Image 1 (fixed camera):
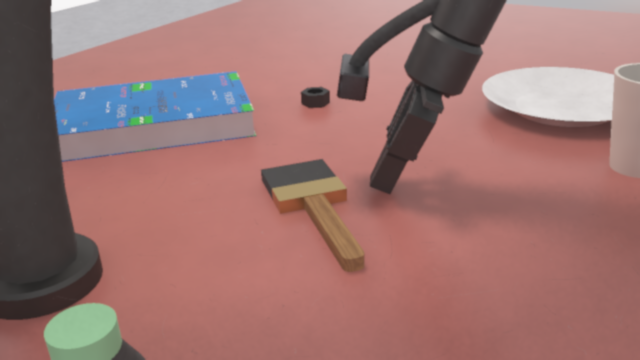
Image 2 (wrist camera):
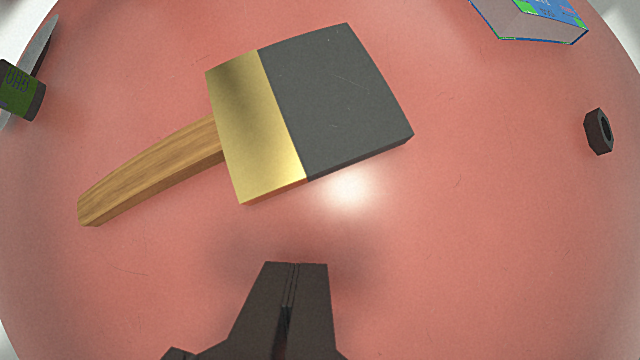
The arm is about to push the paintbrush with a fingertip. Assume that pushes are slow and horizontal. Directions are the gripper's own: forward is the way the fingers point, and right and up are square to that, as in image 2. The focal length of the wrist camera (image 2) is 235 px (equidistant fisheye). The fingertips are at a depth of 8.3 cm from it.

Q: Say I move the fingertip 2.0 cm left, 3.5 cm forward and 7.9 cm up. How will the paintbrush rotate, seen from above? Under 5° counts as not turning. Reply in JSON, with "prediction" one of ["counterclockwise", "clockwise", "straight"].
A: {"prediction": "counterclockwise"}

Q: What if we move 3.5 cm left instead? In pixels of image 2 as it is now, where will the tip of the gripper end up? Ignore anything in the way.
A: (211, 276)

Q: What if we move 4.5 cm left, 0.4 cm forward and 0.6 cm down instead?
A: (198, 278)
